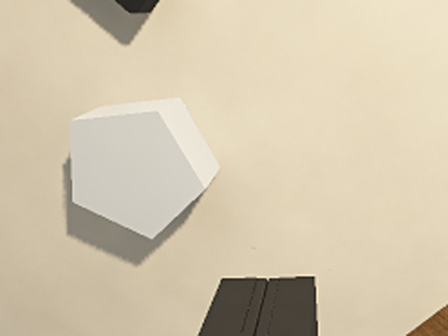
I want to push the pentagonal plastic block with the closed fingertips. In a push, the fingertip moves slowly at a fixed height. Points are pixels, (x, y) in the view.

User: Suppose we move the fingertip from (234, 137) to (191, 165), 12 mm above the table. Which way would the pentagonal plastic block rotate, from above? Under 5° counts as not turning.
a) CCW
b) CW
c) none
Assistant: b
